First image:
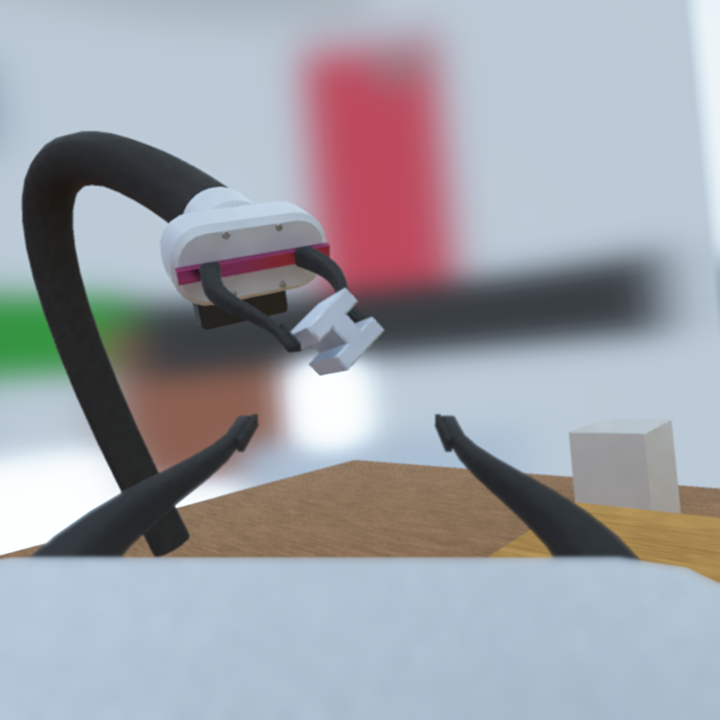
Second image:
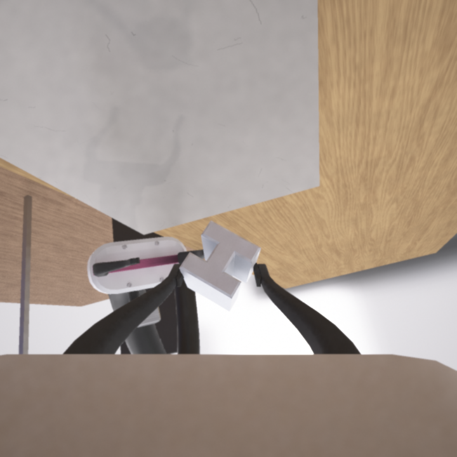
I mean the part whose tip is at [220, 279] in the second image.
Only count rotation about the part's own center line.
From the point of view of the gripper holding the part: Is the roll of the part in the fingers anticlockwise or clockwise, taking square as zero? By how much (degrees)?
Clockwise, 30°
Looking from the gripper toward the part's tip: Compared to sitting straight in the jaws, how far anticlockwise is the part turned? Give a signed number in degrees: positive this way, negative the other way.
-30
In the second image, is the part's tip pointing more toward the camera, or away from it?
Away
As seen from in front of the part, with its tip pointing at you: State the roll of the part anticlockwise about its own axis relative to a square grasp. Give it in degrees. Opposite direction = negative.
30
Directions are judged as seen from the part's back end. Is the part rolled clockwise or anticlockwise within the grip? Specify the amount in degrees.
Clockwise, 30°
